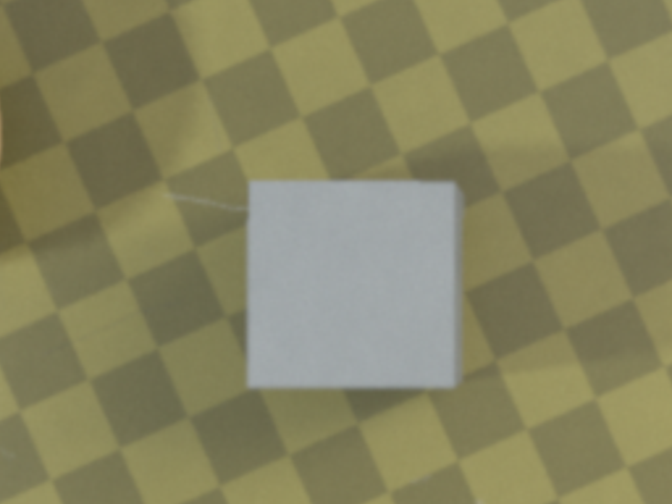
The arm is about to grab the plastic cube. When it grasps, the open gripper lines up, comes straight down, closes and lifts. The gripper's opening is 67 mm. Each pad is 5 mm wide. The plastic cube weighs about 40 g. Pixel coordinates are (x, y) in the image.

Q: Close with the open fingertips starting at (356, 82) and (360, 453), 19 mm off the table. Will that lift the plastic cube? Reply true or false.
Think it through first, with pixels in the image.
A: Way in: clear.
The fingers overlap it by 17 mm from their tips.
Width at the pads: 35 mm
Once gripped, the pads press on it head-on.
Weight: about 40 g
Center of mass: (360, 285), 1 mm horizontally from the middle of where it's gripped
The pads can hold that.
Answer: true
